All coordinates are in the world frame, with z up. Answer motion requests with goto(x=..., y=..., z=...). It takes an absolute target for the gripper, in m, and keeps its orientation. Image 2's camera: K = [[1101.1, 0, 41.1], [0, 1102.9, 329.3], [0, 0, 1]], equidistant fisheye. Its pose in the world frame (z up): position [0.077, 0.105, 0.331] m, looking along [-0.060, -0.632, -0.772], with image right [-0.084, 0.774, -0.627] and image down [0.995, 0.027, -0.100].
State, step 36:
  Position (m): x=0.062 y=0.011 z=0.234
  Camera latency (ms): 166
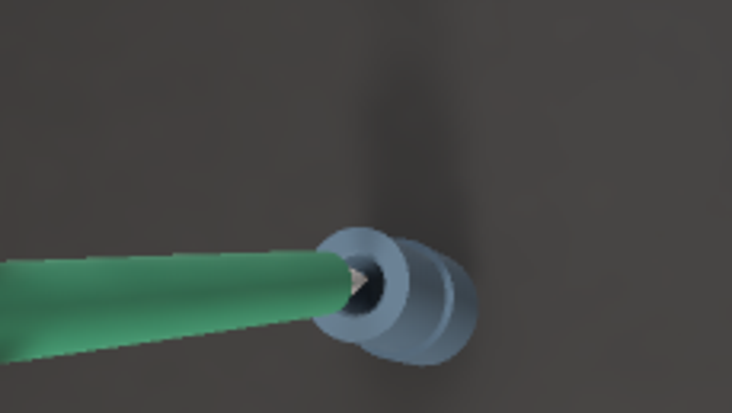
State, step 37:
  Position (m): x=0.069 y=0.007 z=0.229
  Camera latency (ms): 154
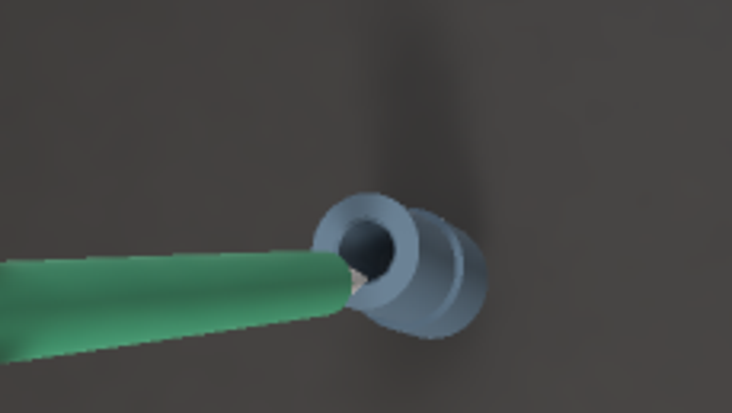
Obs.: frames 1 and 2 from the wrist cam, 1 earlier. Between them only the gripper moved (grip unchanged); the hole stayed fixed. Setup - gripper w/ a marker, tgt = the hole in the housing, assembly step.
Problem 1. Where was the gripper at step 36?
x=0.062 y=0.011 z=0.234
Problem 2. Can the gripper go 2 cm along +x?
goto(x=0.089, y=0.007, z=0.229)
